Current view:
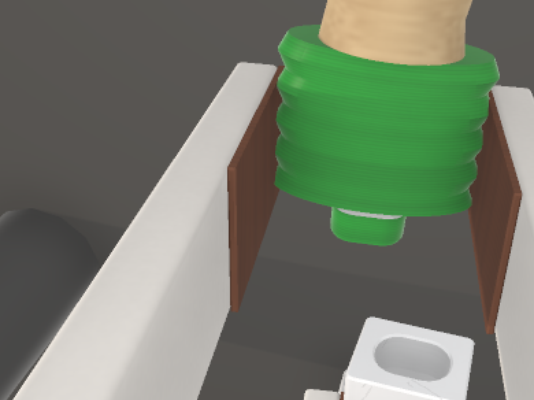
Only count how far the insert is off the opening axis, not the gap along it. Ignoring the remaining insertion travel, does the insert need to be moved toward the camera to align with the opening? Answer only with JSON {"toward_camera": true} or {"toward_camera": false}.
{"toward_camera": true}
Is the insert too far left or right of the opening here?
left
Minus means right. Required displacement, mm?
-10.0 mm
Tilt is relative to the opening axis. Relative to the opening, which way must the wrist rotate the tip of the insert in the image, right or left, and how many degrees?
Right, 2 degrees
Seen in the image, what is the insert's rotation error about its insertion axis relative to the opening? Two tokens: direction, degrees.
anticlockwise 11
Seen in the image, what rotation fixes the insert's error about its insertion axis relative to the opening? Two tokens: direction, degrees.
clockwise 11
